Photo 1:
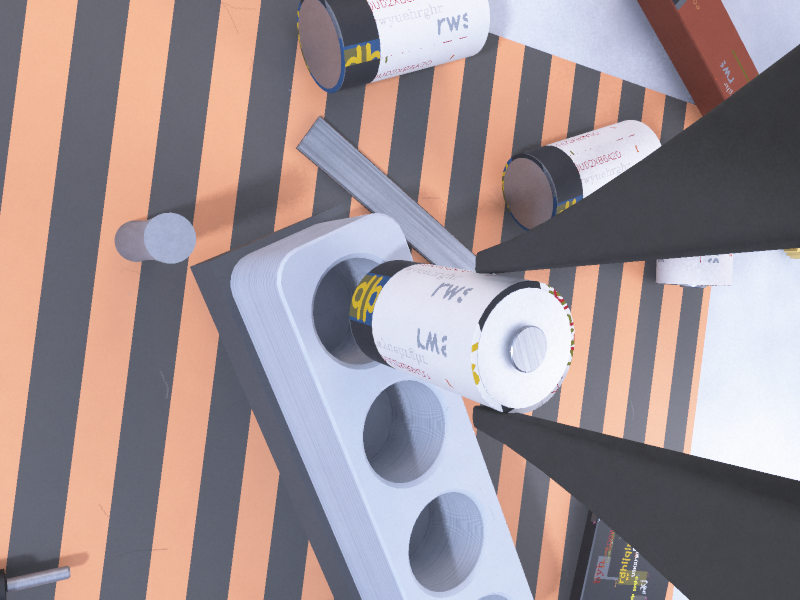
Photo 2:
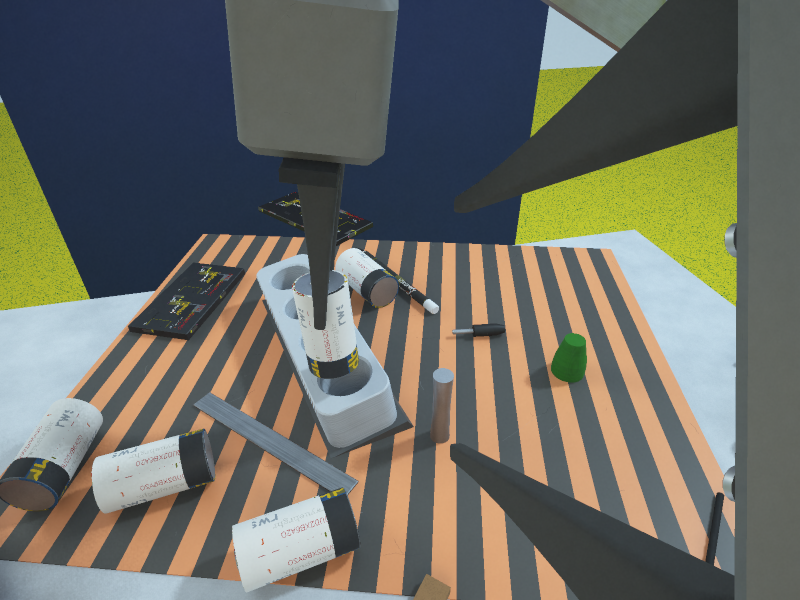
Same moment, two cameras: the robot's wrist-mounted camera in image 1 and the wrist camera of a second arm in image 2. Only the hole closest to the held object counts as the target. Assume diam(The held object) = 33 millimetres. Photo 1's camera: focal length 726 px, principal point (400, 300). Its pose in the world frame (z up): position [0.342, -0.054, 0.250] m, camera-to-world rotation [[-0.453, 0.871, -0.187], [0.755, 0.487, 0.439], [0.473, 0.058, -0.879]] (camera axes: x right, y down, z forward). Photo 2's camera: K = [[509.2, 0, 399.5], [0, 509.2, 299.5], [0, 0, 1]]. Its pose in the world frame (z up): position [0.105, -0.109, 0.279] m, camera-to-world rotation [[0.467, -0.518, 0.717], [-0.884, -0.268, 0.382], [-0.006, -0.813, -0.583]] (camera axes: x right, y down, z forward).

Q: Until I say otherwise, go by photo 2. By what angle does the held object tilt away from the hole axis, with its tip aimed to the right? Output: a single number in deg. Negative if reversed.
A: -6
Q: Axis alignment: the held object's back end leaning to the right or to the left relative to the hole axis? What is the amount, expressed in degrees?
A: right, 6°
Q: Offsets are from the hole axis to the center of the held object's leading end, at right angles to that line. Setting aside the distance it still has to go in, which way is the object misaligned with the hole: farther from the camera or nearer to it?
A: Farther
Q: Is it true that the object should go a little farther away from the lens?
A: No
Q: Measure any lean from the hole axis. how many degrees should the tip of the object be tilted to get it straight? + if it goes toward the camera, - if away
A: -6°
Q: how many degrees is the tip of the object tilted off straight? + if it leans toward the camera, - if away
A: +6°
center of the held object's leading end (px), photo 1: (395, 312)
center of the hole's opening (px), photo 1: (362, 311)
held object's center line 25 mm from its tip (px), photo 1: (441, 324)
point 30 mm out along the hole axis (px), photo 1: (419, 312)
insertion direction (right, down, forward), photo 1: [-0.59, 0.00, 0.81]
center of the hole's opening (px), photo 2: (344, 374)
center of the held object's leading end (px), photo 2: (334, 363)
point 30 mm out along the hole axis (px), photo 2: (334, 342)
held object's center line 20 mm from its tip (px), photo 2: (329, 338)
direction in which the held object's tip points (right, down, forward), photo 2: [0.07, 0.85, 0.52]
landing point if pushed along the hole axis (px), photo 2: (337, 374)
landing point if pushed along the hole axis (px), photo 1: (374, 311)
